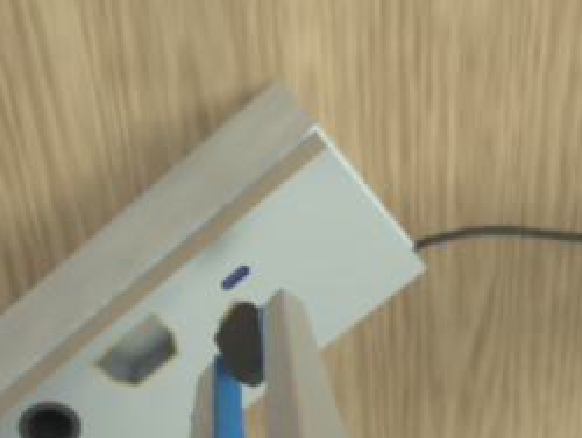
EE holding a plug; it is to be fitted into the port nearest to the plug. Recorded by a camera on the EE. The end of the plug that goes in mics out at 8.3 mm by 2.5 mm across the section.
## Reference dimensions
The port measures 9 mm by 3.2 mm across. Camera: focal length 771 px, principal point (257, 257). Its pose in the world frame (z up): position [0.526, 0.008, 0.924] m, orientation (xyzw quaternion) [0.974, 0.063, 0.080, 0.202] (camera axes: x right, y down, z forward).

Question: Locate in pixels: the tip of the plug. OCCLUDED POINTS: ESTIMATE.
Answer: (229, 313)

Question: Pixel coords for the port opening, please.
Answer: (235, 277)

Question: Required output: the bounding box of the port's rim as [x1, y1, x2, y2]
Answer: [220, 265, 250, 290]

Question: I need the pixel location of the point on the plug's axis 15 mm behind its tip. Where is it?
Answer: (244, 338)

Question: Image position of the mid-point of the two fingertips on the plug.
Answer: (249, 338)

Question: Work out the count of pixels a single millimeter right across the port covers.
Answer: 3.9

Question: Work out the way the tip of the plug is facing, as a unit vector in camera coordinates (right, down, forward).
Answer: [-0.25, -0.30, 0.92]

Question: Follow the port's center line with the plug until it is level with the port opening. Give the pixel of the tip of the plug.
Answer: (222, 279)

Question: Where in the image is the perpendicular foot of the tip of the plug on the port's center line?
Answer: (243, 311)

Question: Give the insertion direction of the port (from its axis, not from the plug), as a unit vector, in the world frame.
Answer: [0.00, 0.00, -1.00]

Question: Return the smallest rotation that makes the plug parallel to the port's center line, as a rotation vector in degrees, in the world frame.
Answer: [7, -6, 0]

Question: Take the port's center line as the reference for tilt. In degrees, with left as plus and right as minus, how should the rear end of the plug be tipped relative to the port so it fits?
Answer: +7.9°

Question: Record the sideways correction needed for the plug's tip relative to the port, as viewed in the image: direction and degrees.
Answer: Right, 7.9°

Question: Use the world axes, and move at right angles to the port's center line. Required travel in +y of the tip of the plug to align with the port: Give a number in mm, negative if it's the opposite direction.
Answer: 0.8

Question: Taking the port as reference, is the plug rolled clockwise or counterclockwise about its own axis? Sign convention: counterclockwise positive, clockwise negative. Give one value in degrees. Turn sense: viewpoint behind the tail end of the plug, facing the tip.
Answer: 12.4

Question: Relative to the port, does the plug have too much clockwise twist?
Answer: No.

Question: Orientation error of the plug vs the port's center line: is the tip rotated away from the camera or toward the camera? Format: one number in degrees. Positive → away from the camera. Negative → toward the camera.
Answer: 4.7

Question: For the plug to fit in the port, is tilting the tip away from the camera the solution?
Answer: No

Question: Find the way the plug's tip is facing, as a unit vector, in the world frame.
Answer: [-0.10, -0.12, -0.99]

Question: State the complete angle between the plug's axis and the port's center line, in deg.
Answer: 9.2
